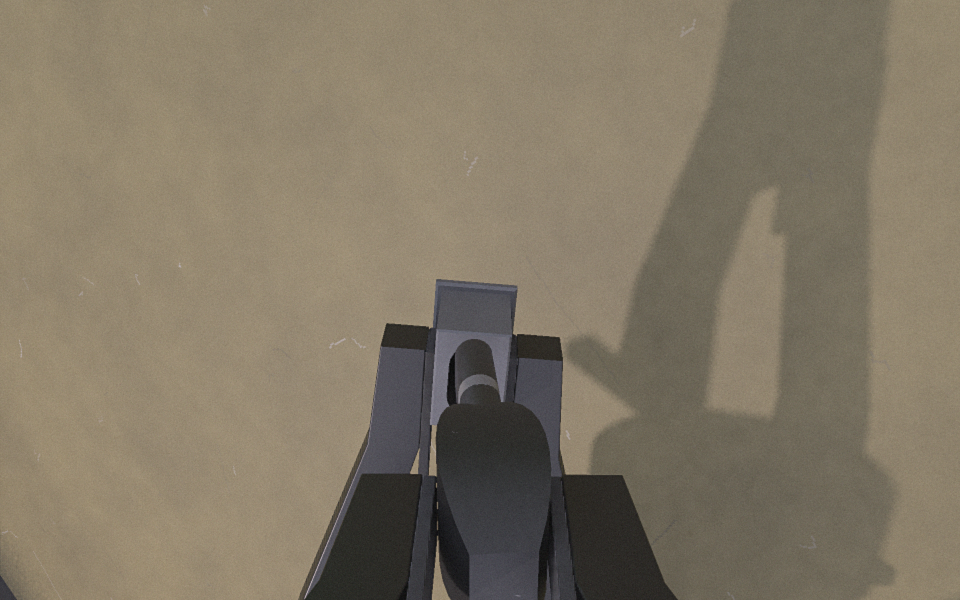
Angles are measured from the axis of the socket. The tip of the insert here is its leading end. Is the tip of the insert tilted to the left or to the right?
The tip is tilted to the left.
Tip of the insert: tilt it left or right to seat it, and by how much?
Right by 5°
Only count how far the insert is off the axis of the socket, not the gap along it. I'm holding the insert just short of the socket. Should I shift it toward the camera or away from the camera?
I should shift it away from the camera.
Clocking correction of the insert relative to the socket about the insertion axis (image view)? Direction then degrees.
CW 5 deg
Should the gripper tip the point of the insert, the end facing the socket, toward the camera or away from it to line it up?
Away from it
